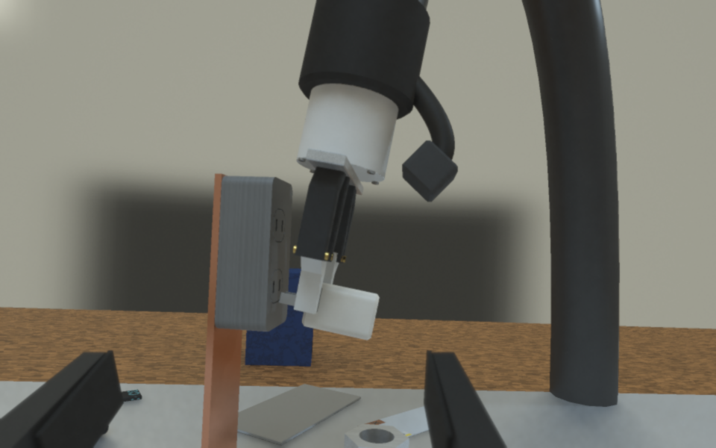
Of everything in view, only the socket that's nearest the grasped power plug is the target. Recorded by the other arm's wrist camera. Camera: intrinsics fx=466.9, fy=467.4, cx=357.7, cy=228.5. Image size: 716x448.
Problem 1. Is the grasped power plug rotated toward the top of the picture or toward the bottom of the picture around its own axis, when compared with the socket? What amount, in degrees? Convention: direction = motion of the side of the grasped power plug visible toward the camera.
Up, 3°

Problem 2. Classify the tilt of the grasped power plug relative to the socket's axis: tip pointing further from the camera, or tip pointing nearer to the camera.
Nearer

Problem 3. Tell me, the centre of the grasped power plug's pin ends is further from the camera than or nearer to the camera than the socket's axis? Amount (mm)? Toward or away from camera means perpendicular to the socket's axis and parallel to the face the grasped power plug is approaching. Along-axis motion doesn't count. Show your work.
Tip at (282, 296), socket at (276, 286)
Gap along the axis ≈ 3.9 mm
Pushed straight in, it lands at (276, 296)
Its miss has a component of 0.4 px further from the camera
Scale that way ≈ 0.46 px/mm
Offset = 0.4 / 0.46 = 0.9 mm
Answer: Further, 0.9 mm

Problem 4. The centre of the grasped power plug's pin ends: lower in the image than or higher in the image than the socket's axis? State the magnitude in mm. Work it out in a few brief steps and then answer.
Tip at (282, 296), socket at (276, 286)
Gap along the axis ≈ 3.9 mm
Pushed straight in, it lands at (276, 296)
Its miss has a component of 10.3 px toward the bottom of the picture
Scale that way ≈ 1.62 px/mm
Offset = 10.3 / 1.62 = 6.4 mm
Answer: Lower, 6.4 mm

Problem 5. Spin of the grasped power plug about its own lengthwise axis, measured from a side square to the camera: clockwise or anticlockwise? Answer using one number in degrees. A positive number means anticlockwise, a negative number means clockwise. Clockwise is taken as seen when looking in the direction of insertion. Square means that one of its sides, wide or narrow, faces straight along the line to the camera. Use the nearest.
6

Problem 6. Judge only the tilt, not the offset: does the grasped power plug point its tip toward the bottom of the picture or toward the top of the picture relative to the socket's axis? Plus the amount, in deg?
Up, 9°

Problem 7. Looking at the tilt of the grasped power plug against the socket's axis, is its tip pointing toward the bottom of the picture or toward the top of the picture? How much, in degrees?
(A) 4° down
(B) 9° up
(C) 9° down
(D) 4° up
B

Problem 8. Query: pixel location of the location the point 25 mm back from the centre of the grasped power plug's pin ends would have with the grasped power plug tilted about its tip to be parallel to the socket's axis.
(321, 299)
